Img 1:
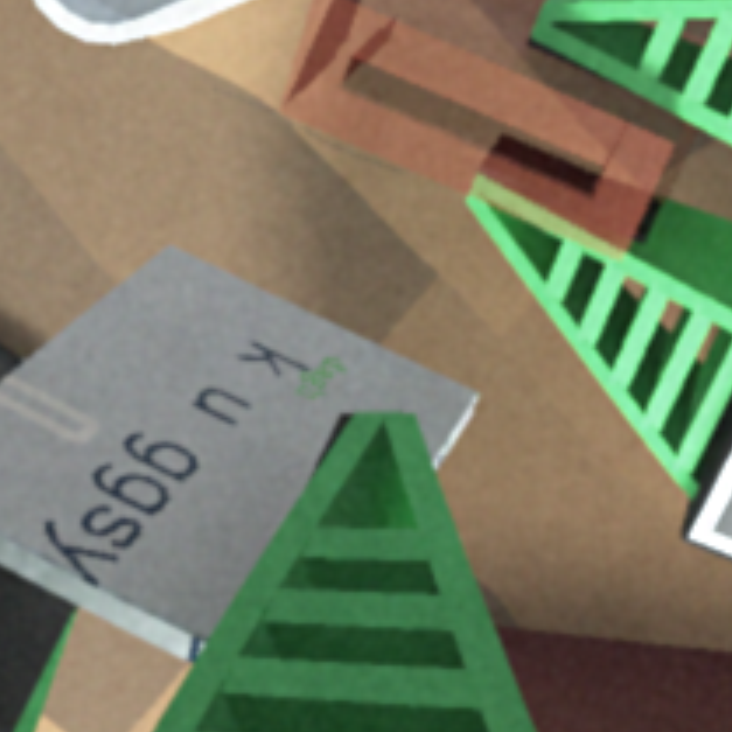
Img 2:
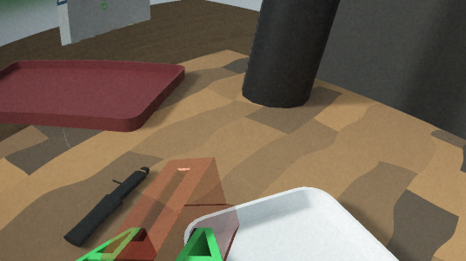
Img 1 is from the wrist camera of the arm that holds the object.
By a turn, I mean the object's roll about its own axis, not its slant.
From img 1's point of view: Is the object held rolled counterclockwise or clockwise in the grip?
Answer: Clockwise
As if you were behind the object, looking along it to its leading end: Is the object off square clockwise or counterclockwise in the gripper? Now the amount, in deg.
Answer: Clockwise, 28°
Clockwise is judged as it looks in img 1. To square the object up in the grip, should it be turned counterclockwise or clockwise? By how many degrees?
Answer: Counterclockwise, 28°
